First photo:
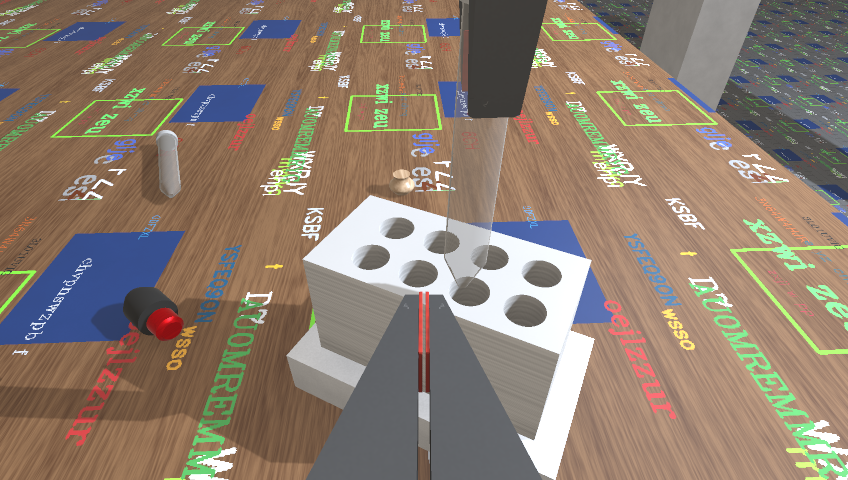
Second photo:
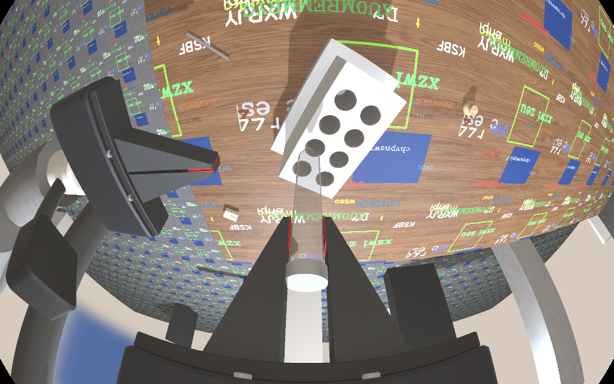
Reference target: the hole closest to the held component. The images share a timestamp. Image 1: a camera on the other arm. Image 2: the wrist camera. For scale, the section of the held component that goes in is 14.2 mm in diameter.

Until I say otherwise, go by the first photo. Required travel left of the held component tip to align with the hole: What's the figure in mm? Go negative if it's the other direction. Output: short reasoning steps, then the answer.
Tip at (462, 284), hole at (469, 291)
Gap along the axis ≈ 7.6 mm
Pushed straight in, it lands at (461, 299)
Its miss has a component of 7.4 px left
Scale that way ≈ 2.77 px/mm
Offset = 7.4 / 2.77 = 2.7 mm
Answer: -2.7

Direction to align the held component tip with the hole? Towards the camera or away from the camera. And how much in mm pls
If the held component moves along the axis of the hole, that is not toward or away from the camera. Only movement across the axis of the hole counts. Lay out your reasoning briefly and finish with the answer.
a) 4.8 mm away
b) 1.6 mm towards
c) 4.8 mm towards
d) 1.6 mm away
The first photo: tip at (462, 284), hole at (469, 291)
The second photo: tip at (309, 149), hole at (314, 148)
Let g be the gap along the axis, d the offset away from the first photo's camera, and s the offset to the right in the first photo
s ≈ -2.7 mm
In the first photo it looks 2.0 mm out along the axis: 0.71 g + 0.71 d + 0.01 s = 2.0
In the second photo it looks -4.1 mm across the axis (right is positive): 0.98 d - 0.21 s = -4.1
Solving: g = 7.6 mm, d = -4.8 mm
Answer: a

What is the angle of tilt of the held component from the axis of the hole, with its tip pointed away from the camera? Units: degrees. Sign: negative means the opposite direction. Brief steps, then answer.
If it were straight, the held component would be seen about 46° from end-on
It's seen about 45° from end-on
Its rear end leans 46 - 45 = 1° towards the camera, so its tip points away from the camera
Answer: 1

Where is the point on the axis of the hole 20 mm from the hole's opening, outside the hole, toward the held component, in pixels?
(473, 249)

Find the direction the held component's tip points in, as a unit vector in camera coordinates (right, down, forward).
[-0.03, 0.77, 0.64]

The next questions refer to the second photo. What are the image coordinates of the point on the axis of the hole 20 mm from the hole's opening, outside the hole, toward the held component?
(315, 162)

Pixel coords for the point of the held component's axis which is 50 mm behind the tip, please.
(307, 197)

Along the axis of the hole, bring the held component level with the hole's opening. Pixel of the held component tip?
(309, 144)

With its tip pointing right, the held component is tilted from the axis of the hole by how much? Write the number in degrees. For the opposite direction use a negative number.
1
